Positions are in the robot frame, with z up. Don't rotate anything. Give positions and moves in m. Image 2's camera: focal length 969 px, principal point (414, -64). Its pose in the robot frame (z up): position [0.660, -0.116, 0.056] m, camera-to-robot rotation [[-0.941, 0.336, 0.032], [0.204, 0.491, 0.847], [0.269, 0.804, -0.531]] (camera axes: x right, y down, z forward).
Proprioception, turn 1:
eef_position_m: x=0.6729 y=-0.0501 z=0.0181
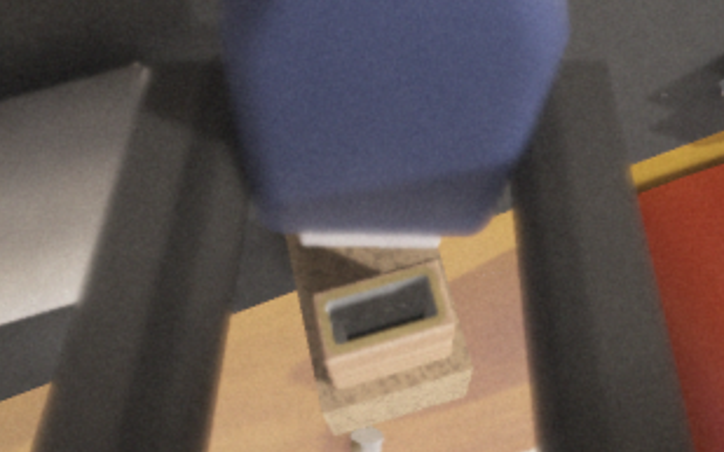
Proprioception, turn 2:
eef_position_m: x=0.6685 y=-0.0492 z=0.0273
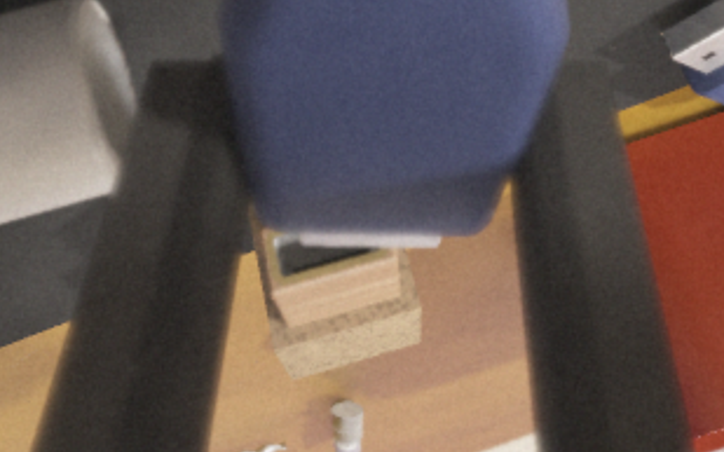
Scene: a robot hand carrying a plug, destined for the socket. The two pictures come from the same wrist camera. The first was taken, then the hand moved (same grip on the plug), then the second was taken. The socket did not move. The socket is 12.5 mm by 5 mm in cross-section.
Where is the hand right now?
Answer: x=0.6685 y=-0.0492 z=0.0273
